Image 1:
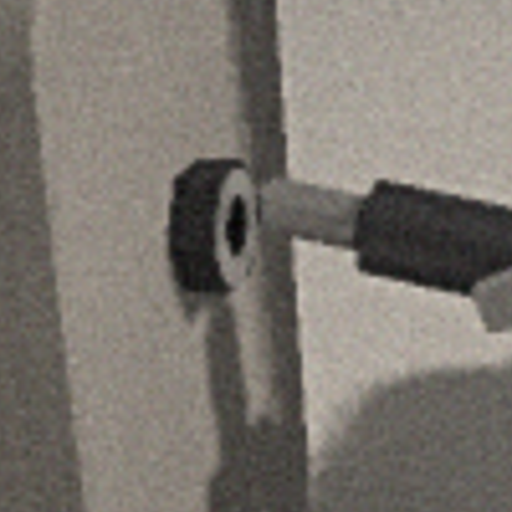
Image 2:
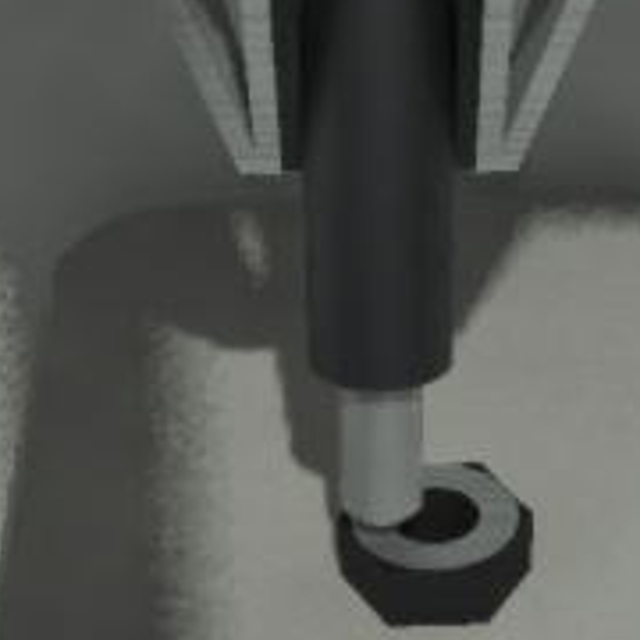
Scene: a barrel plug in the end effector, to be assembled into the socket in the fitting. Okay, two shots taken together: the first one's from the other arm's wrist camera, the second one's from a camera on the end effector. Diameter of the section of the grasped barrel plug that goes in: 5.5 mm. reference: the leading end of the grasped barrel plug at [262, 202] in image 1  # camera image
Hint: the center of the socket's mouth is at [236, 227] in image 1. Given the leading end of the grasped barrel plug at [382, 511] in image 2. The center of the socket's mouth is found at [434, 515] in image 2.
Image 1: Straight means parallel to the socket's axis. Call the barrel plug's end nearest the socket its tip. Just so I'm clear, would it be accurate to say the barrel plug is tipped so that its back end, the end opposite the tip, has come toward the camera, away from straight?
No
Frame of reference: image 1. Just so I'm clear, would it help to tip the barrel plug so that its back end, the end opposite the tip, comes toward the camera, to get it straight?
Yes
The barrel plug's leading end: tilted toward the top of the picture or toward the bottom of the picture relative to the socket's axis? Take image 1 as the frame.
up
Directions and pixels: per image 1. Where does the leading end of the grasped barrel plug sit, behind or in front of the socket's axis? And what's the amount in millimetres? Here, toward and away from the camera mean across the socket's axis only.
behind, 2.8 mm
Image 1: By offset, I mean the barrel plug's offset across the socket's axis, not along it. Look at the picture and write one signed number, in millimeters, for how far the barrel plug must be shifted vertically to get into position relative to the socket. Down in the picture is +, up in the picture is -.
+2.5 mm
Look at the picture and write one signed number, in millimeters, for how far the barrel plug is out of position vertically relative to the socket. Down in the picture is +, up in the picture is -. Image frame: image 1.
-2.5 mm
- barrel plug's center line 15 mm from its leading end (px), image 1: [410, 234]
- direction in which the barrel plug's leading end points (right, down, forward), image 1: [-0.95, -0.23, 0.19]
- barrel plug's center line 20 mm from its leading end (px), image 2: [379, 226]
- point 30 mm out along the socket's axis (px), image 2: [426, 113]
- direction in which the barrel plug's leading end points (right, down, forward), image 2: [0.01, 0.84, 0.55]
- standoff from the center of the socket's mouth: 1.6 mm
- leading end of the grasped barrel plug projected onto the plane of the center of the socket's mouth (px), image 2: [383, 530]
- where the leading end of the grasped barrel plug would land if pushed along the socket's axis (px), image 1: [247, 201]
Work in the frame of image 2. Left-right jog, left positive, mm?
-3.5 mm
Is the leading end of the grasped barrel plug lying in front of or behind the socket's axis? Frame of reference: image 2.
in front
